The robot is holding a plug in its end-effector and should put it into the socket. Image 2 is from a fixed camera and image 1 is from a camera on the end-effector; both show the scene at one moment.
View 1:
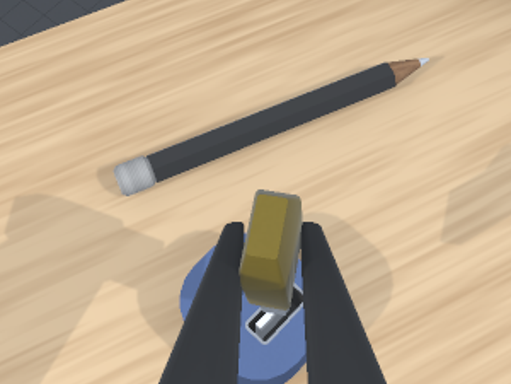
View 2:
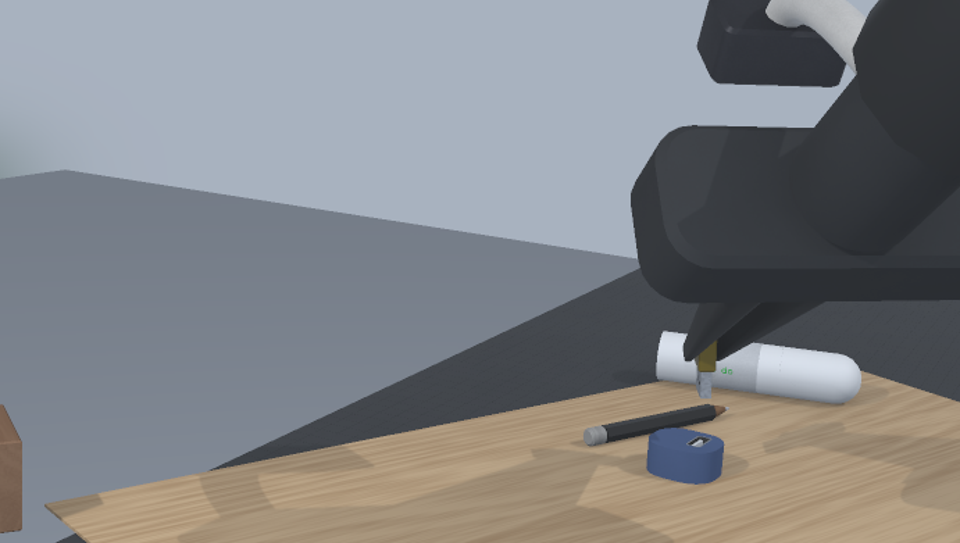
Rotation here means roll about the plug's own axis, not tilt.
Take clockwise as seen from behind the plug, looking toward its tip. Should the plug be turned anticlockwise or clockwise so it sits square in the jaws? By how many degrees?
10.7° anticlockwise
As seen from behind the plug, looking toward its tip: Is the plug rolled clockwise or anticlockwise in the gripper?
Clockwise
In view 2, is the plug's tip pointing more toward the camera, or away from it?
Away
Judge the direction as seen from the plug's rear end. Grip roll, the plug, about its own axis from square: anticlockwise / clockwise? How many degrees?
10.7° clockwise
